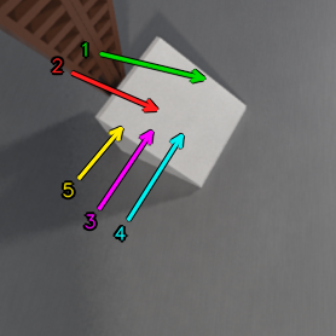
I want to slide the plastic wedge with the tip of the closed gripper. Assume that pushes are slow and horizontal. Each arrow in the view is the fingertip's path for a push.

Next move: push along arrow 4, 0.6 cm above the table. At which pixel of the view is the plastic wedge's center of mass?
[169, 112]

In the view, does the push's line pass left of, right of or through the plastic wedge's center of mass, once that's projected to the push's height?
Right of it

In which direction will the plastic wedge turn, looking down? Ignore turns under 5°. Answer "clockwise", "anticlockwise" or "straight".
anticlockwise
